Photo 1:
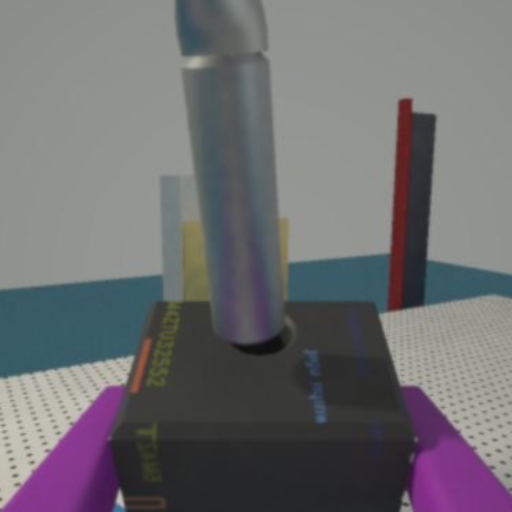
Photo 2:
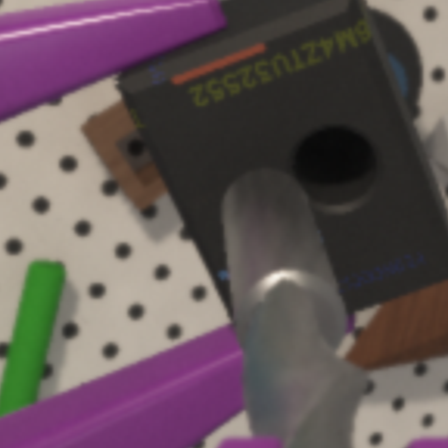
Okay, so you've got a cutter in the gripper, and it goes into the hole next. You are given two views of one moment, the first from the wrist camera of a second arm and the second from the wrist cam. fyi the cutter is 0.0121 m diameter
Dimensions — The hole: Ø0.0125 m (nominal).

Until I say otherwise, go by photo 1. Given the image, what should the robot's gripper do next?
Swing the cutter's back end 4° right and 8° toward the camera, pivoting on its leading end. Move the cutter 1.9 mm right and 10.2 mm away from the camera. Then slide it straight in.
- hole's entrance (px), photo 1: (260, 330)
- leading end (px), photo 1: (249, 329)
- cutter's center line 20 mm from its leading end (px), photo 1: (239, 217)
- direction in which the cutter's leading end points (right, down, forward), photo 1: [0.07, 0.90, 0.42]
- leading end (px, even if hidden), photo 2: (264, 207)
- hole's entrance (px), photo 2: (335, 169)
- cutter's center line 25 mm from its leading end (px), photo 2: (278, 269)
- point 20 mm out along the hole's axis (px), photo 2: (338, 227)
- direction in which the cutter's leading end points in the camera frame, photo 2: [-0.16, -0.27, 0.95]
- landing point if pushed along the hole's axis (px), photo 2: (266, 183)
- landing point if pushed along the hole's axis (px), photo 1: (250, 367)
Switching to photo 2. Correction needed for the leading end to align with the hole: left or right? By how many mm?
right, 10.1 mm
